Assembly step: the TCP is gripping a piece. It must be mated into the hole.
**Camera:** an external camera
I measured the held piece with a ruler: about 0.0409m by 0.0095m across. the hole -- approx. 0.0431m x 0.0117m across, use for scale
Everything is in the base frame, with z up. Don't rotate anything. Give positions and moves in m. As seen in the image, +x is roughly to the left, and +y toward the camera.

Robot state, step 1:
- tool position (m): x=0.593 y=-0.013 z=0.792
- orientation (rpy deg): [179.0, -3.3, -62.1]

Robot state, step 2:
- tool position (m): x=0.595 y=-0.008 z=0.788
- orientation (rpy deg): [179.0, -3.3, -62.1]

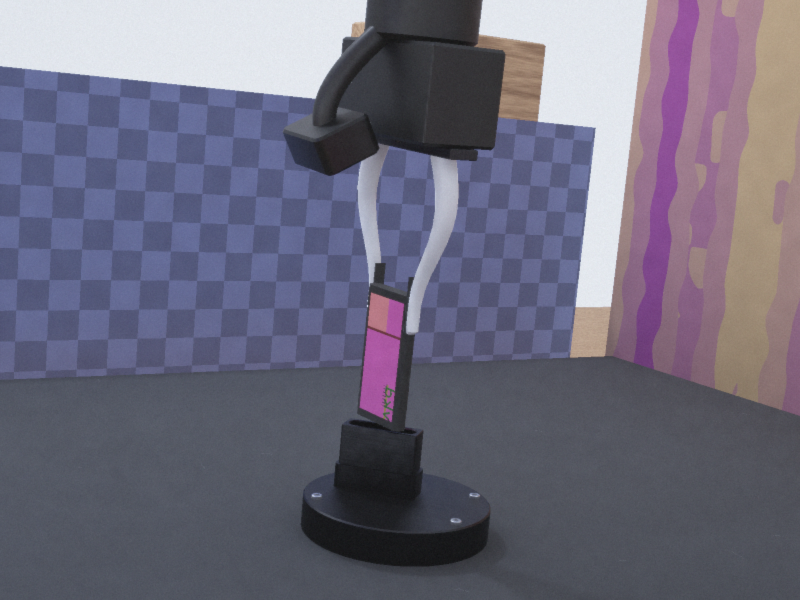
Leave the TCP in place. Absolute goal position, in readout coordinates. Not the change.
x=0.595 y=-0.008 z=0.788
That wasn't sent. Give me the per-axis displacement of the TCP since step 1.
x=0.002 y=0.005 z=-0.004
